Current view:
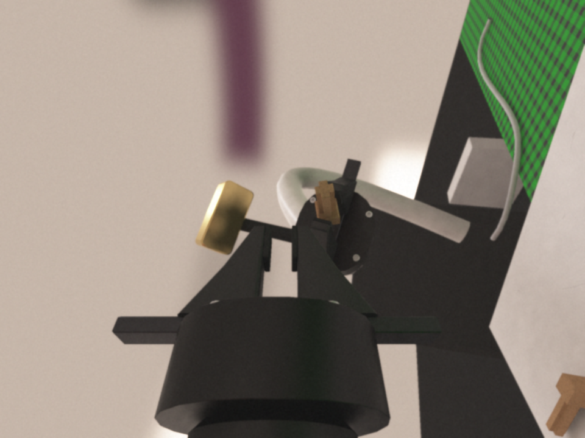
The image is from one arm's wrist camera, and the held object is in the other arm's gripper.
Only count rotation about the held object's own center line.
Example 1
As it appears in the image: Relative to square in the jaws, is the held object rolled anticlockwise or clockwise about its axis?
Anticlockwise
